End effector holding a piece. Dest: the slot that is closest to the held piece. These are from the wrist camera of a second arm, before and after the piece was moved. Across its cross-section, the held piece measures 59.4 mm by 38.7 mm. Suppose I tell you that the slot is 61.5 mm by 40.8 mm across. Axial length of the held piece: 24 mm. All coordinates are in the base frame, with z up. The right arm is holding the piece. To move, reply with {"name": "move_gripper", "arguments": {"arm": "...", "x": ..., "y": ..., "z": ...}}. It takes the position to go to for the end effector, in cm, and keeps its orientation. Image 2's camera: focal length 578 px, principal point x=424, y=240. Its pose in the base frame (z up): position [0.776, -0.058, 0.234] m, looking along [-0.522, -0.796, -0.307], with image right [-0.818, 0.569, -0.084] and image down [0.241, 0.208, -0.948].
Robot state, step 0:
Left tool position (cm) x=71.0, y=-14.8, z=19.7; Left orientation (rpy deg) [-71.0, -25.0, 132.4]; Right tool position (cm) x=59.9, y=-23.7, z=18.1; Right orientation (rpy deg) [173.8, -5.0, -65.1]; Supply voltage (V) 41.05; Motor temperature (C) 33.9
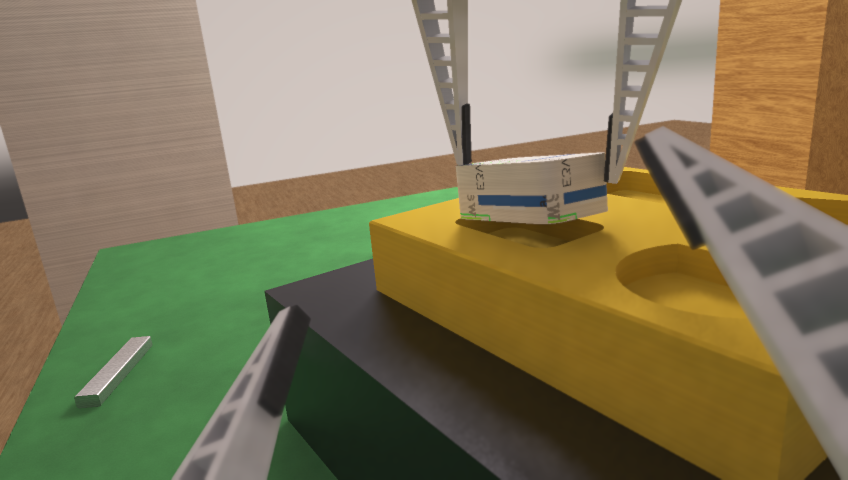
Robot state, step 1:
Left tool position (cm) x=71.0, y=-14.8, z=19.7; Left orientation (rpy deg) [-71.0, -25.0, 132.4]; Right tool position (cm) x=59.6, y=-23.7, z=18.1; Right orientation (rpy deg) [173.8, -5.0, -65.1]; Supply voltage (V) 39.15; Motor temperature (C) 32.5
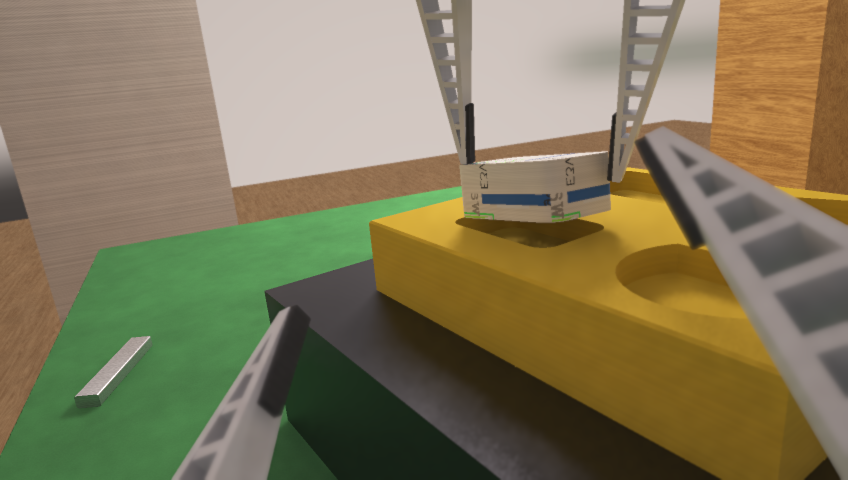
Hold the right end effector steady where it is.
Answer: {"name": "move_gripper", "arguments": {"arm": "right", "x": 59.6, "y": -23.7, "z": 18.1}}
